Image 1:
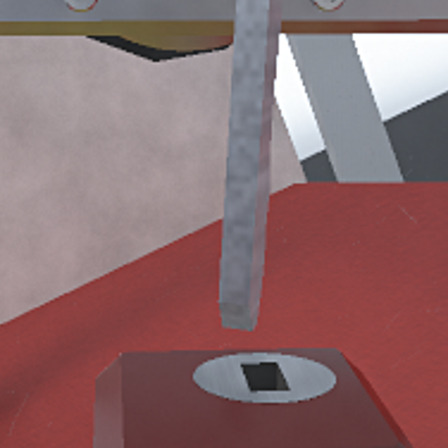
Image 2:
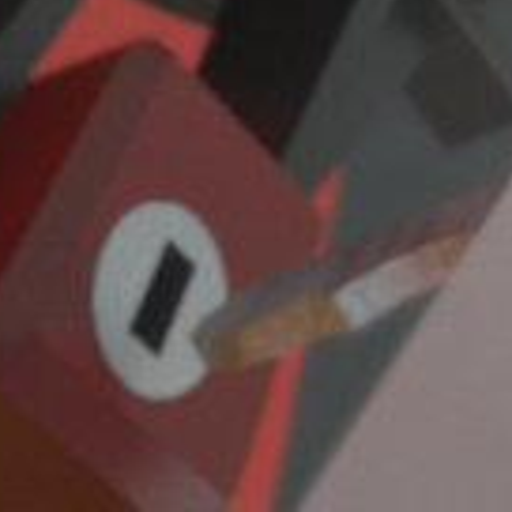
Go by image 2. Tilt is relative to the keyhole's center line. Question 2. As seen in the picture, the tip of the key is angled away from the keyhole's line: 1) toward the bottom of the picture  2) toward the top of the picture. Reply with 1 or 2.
1

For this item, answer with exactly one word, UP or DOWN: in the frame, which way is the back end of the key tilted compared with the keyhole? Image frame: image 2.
UP

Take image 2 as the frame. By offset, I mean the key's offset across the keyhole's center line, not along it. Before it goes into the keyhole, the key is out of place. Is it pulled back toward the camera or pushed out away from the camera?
Pulled back

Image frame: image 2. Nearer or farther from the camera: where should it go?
farther

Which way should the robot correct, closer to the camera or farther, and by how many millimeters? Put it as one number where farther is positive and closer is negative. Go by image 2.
+1.0 mm

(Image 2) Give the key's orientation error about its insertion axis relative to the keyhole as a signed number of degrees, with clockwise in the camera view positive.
19.7°

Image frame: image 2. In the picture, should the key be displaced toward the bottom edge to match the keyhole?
No

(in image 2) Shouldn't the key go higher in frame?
Yes

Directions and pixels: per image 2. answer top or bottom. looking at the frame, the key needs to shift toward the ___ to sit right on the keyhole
top
